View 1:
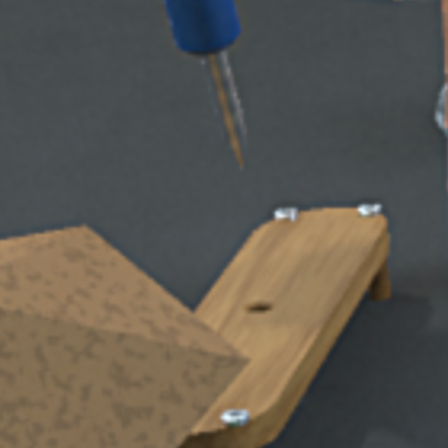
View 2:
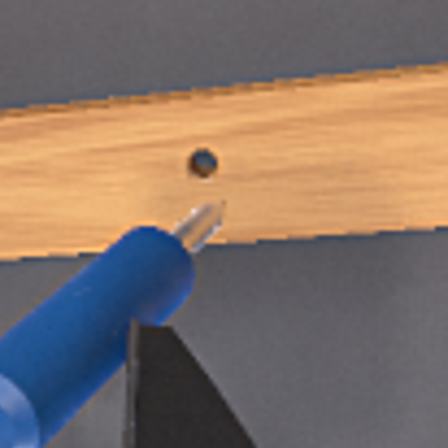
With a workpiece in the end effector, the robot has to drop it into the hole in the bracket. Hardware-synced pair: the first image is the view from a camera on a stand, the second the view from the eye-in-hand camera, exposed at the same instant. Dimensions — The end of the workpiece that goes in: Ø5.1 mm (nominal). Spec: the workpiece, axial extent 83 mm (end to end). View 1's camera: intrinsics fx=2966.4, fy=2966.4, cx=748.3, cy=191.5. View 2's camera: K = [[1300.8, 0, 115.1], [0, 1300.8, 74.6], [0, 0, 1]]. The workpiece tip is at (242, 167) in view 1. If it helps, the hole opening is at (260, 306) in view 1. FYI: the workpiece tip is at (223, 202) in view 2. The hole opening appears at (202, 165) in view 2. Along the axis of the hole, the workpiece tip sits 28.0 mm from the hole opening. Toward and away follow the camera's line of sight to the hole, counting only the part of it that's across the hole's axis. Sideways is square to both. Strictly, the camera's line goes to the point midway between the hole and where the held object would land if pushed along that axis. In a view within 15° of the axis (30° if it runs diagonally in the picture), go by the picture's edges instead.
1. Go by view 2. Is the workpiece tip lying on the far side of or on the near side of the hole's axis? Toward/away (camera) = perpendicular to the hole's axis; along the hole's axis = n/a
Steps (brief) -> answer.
View 2: tip at (223, 202), hole at (202, 165)
View 1: tip at (242, 167), hole at (260, 306)
Let g be the gap along the axis, d the offset away from view 2's camera, and s the offset to the right in view 2
s ≈ 6.5 mm
In view 2 it looks 4.1 mm out along the axis: 0.38 g + 0.93 d - 0.03 s = 4.1
In view 1 it looks 29.5 mm out along the axis: 0.94 g - 0.25 d + 0.22 s = 29.5
Solving: g = 28.0 mm, d = -6.8 mm
So: near side
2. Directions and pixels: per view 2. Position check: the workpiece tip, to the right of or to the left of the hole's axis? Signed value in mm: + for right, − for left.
6.5
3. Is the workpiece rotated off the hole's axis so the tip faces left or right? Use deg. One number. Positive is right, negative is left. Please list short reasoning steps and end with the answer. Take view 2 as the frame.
Tip at (223, 202)
50 mm back along its center line: (99, 317)
If it were straight, that would be at (167, 333)
The difference has a component of 68.4 px left
At about 7.18 px/mm, that's 68.4 / 7.18 = 9.5 mm
Its rear end leans asin(9.5 / 50) = 11° that way, so its tip points right
So: 11
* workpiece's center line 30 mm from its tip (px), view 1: (209, 40)
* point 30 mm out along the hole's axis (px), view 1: (240, 170)
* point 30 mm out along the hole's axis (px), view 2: (173, 222)
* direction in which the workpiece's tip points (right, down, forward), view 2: [0.42, -0.24, 0.87]
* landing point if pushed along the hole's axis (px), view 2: (246, 150)
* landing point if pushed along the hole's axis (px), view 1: (260, 291)
